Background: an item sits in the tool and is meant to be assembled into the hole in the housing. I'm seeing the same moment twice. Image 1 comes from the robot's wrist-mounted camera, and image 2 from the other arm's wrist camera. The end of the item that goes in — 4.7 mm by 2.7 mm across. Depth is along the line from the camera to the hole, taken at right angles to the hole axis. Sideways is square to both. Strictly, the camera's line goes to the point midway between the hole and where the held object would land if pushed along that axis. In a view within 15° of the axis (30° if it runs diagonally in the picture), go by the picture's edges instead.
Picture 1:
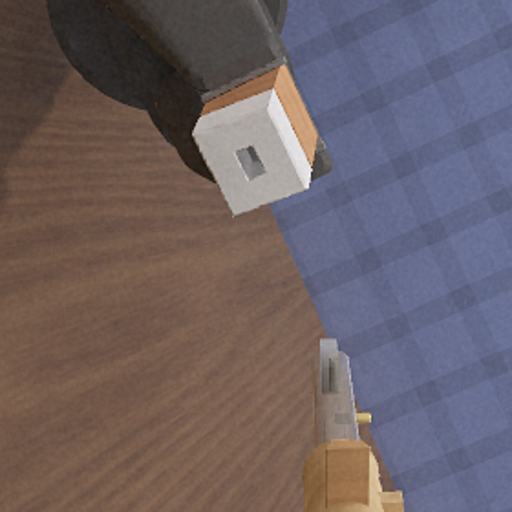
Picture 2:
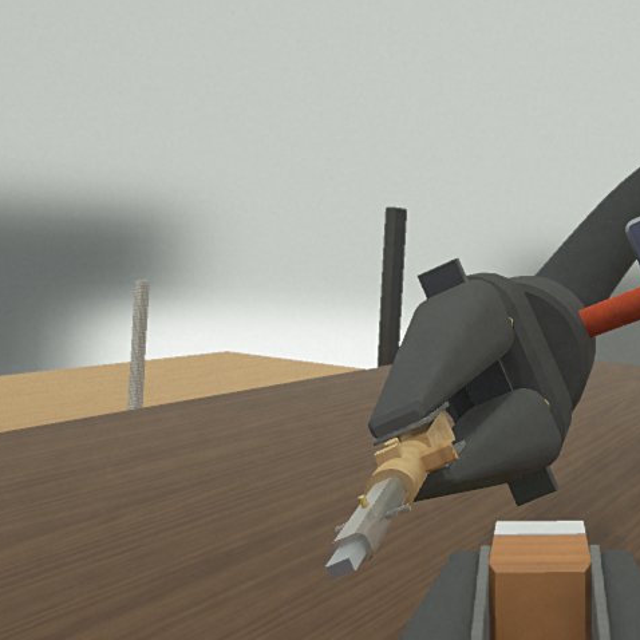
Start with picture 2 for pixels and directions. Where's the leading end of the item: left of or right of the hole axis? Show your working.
Leading end at (340, 568), hole at (540, 558)
Gap along the axis ≈ 1.7 mm
Pushed straight in, it lands at (338, 572)
Its miss has a component of 184.6 px left
Scale that way ≈ 5.78 px/mm
Offset = 184.6 / 5.78 = 31.9 mm
So: left

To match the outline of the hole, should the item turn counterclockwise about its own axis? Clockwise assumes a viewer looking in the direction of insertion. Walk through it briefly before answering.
Across its leading end, its midline runs from (337, 561) to (343, 575)
Matched to the hole, that would run from (340, 561) to (340, 576)
So it's rolled about 23° clockwise
So: yes

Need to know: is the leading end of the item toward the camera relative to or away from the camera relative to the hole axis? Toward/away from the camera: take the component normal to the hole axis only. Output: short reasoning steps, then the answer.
Picture 2: leading end at (340, 568), hole at (540, 558)
Picture 1: leading end at (328, 351), hole at (250, 163)
Let g be the gap along the axis, d the offset away from picture 2's camera, and s the offset to the right in picture 2
s ≈ -31.9 mm
In picture 2 it looks -1.3 mm out along the axis: 0.29 g - 0.89 d - 0.34 s = -1.3
In picture 1 it looks 26.2 mm out along the axis: 0.41 g + 0.79 d - 0.44 s = 26.2
Solving: g = 2.1 mm, d = 14.3 mm
So: away

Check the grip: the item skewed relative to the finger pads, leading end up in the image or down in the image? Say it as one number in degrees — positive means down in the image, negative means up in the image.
5

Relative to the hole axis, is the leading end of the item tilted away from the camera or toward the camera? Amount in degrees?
away, 8 degrees

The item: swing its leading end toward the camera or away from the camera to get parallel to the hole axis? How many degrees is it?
toward, 8 degrees
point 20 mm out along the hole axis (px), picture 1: (233, 220)
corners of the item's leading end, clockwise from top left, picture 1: (319, 338), (336, 338), (336, 364), (319, 364)
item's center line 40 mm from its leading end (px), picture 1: (342, 491)
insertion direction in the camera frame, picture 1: [0.02, -0.41, 0.91]
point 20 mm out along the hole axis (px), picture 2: (539, 527)
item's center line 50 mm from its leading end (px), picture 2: (403, 471)
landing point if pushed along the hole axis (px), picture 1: (328, 346)
